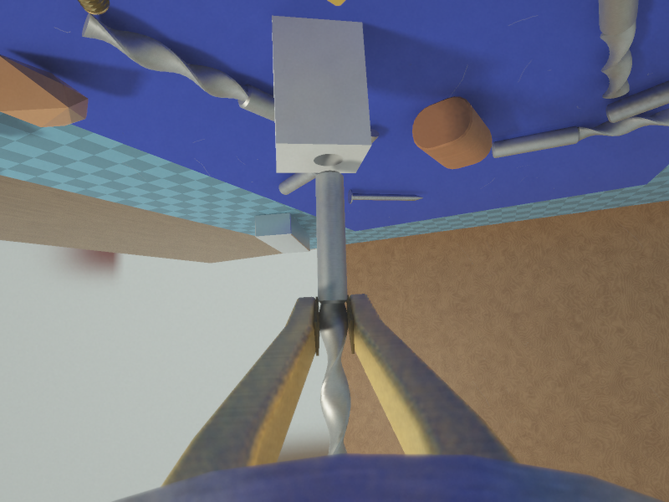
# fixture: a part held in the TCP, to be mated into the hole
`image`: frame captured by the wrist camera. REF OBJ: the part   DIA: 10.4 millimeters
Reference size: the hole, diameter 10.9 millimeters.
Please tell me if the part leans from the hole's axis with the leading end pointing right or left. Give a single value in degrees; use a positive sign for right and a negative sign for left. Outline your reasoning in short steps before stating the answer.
Leading end at (329, 174)
50 mm back along its center line: (333, 311)
If it were straight, that would be at (337, 311)
The difference has a component of 4.2 px left
At about 2.86 px/mm, that's 4.2 / 2.86 = 1.5 mm
Its rear end leans asin(1.5 / 50) = 2° that way, so its leading end points right
=> 2
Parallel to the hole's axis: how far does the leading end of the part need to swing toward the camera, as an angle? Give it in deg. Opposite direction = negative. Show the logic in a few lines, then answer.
If it were straight, the part would be seen about 69° from end-on
It's seen about 69° from end-on
Its rear end leans 69 - 69 = 0°
=> 0
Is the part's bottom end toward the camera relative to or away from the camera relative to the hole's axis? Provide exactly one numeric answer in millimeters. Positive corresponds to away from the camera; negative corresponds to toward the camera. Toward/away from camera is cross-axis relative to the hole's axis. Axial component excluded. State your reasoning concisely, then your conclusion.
Leading end at (329, 174), hole at (328, 160)
Gap along the axis ≈ 4.3 mm
Pushed straight in, it lands at (328, 163)
Its miss has a component of 3.3 px away from the camera
Scale that way ≈ 1.09 px/mm
Offset = 3.3 / 1.09 = 3.0 mm
=> 3.0
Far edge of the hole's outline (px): (328, 166)
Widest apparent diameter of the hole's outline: 30 px
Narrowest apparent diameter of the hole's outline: 12 px
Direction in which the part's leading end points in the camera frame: [-0.03, -0.99, 0.15]
